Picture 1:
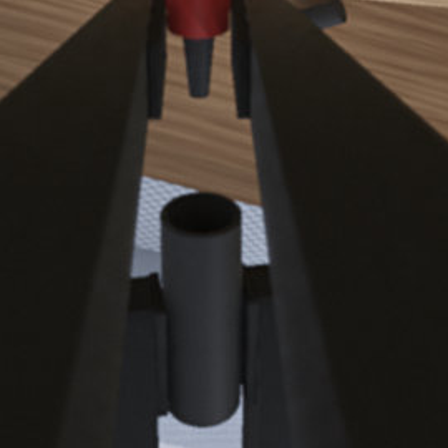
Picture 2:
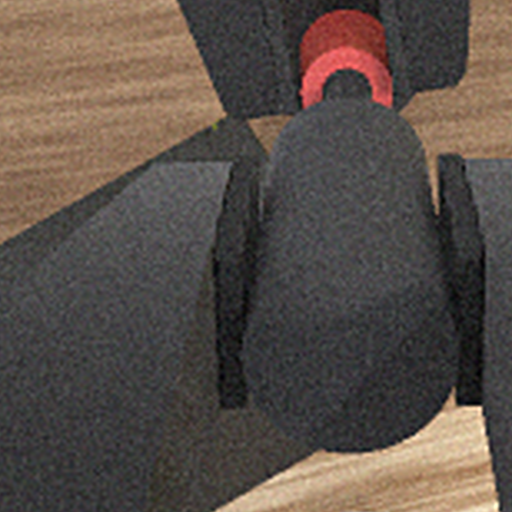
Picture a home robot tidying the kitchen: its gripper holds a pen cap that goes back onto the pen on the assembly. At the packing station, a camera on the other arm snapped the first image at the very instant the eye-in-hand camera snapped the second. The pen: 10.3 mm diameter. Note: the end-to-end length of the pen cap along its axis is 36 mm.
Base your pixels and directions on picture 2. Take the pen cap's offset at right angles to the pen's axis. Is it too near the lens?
Yes
